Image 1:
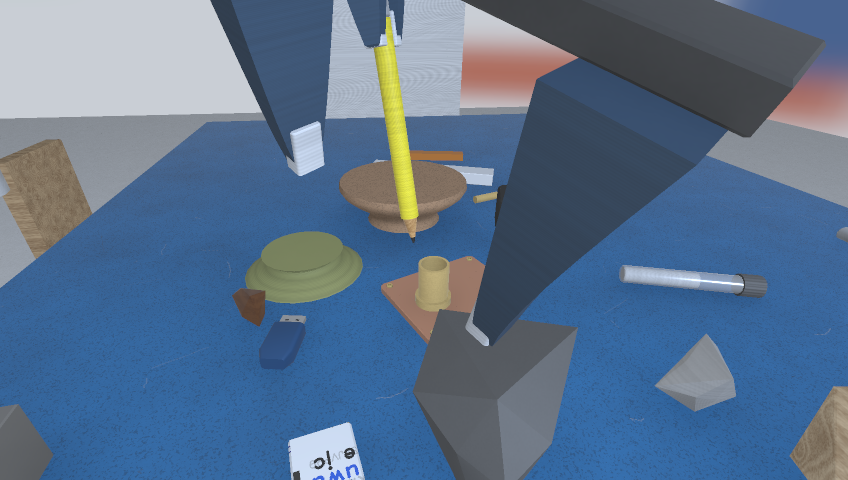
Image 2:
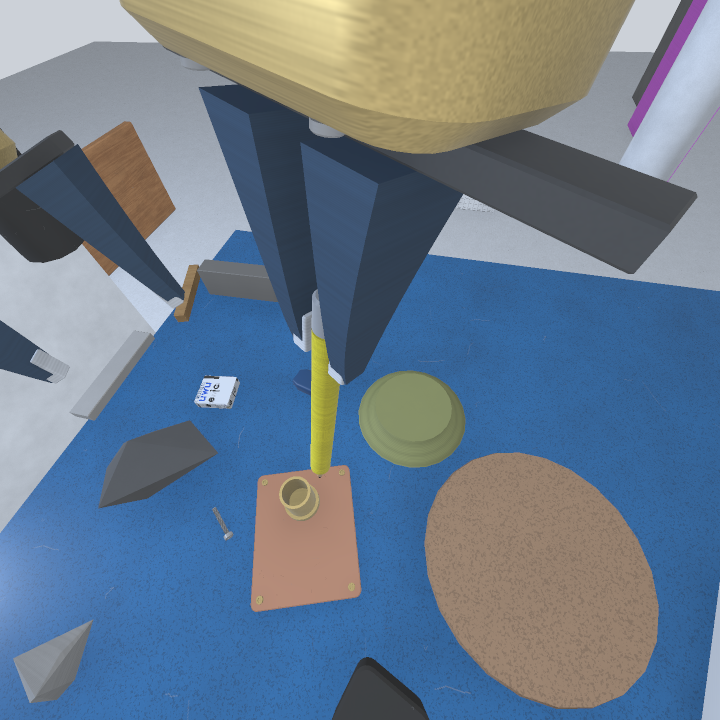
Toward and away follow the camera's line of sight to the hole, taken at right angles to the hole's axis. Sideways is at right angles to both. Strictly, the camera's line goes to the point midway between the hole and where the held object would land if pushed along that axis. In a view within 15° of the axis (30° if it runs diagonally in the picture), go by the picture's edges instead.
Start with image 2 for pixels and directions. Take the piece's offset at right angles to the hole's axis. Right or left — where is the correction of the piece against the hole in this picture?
Left

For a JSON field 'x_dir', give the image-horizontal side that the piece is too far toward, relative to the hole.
right

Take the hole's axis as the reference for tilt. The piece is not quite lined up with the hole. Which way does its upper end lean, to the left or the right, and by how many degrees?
To the right, 10°

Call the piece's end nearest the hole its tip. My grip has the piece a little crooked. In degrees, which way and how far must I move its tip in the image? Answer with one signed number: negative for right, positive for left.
-10°
